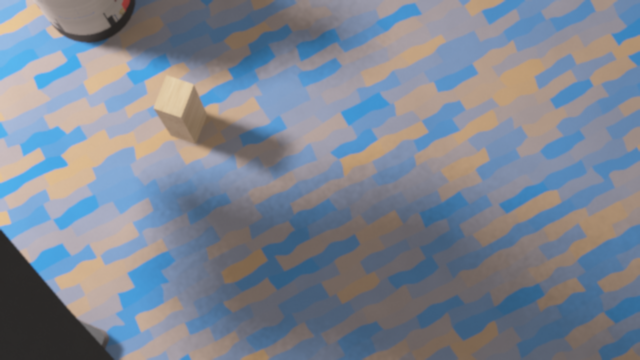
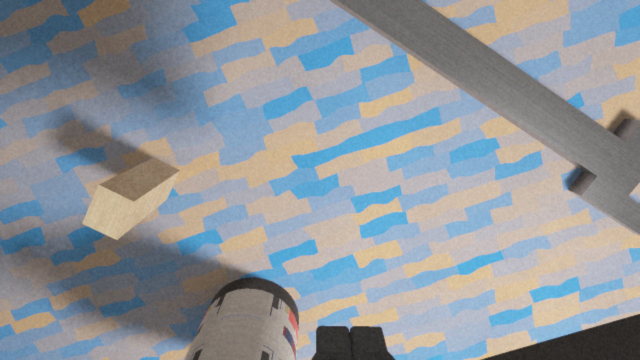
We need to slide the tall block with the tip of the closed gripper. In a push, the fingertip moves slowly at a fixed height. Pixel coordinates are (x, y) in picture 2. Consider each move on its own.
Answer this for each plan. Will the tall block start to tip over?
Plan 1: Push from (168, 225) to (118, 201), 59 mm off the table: Yes.
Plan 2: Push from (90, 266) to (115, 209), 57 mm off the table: Yes.
